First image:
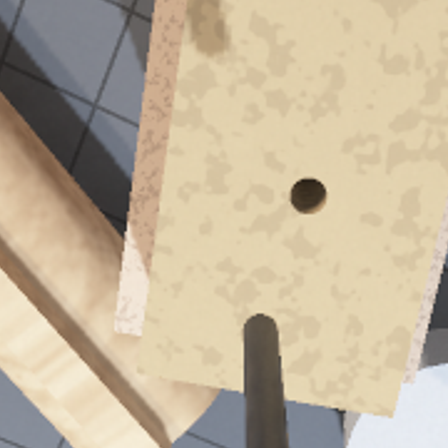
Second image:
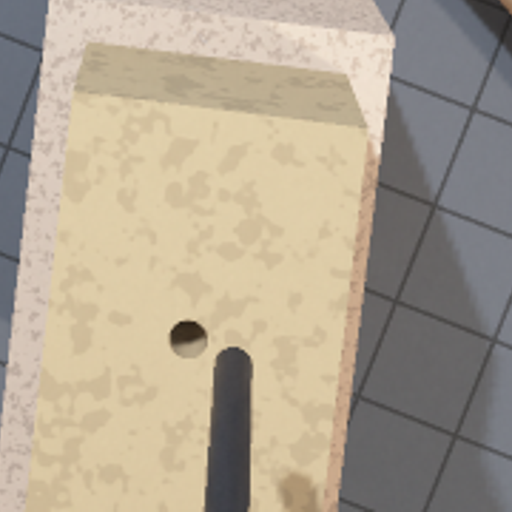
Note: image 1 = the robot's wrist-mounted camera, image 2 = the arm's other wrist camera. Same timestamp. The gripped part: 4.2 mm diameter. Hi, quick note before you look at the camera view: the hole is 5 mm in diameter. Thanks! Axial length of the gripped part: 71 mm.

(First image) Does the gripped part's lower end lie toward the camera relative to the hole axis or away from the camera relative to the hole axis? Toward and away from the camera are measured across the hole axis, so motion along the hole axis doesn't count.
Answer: Away
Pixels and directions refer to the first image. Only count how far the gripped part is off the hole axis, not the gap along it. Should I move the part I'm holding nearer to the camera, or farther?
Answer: I should move it nearer.
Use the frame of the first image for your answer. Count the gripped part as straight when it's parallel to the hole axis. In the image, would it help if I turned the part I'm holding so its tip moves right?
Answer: Yes
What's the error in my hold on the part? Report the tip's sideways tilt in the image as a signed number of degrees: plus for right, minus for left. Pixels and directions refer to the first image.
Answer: -3°
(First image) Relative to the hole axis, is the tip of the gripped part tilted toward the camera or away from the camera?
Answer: Away
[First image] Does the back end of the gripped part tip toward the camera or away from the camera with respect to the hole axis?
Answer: Toward
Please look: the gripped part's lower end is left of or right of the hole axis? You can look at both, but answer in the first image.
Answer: Left
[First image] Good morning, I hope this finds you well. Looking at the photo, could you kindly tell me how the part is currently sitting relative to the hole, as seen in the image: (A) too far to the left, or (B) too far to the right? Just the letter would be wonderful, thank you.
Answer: A
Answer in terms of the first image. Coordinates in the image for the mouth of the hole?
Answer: x=308, y=196
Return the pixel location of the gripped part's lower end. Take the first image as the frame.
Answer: x=260, y=330
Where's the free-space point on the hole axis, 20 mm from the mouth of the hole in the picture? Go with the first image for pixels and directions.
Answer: x=307, y=244
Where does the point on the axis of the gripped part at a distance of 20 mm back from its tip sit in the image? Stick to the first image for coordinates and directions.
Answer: x=264, y=389
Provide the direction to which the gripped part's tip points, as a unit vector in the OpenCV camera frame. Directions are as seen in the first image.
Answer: [-0.04, -0.46, 0.89]
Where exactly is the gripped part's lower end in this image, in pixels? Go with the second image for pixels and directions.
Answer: x=233, y=365
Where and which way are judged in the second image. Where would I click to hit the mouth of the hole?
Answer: x=188, y=339
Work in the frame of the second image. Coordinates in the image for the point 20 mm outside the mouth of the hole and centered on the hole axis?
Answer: x=188, y=411
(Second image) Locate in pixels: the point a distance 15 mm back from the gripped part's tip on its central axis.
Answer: x=230, y=438
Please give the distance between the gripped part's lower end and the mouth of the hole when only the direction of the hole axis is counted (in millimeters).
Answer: 27.3
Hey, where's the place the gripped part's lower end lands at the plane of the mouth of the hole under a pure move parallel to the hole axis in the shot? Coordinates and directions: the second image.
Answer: x=227, y=273
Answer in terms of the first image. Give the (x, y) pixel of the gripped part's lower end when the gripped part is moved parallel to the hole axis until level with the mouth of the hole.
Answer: x=267, y=256
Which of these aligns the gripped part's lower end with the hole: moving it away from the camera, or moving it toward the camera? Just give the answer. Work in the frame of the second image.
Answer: Away
